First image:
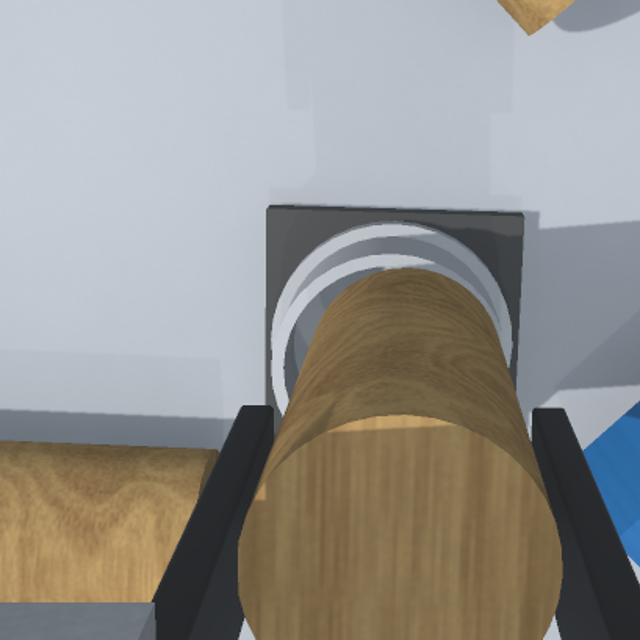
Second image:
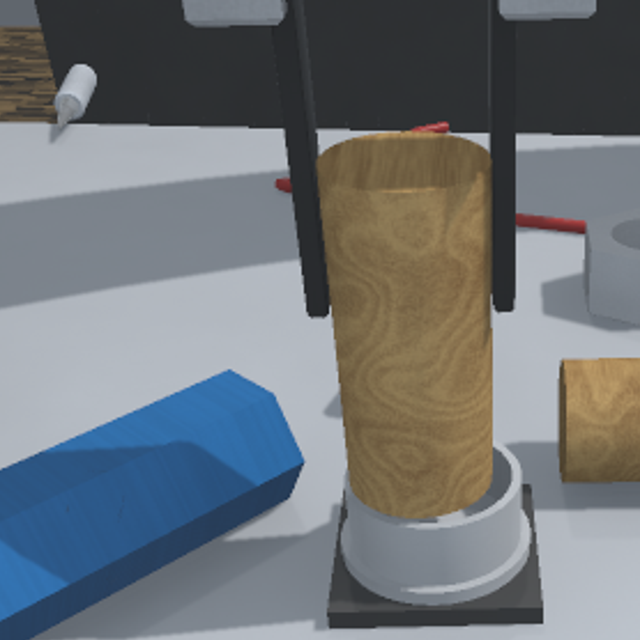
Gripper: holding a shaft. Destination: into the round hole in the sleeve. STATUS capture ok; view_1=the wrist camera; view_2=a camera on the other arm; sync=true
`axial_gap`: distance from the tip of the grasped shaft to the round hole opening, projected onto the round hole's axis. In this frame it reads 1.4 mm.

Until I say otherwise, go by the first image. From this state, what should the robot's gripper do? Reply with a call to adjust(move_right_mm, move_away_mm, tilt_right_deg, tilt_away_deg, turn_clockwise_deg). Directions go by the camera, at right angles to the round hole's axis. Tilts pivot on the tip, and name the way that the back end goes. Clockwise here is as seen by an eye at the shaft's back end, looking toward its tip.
adjust(-2.4, 2.0, 0, 1, 0)
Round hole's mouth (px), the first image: (390, 370)
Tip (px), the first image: (406, 361)
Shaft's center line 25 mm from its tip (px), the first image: (404, 419)
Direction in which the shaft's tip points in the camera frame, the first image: [-0.02, -0.15, 0.99]
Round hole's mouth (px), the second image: (433, 474)
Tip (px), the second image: (420, 474)
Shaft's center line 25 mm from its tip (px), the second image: (415, 366)
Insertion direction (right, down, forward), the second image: [0.01, 0.78, 0.62]
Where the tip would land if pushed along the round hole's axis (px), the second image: (421, 480)
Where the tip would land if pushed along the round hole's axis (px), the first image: (406, 358)
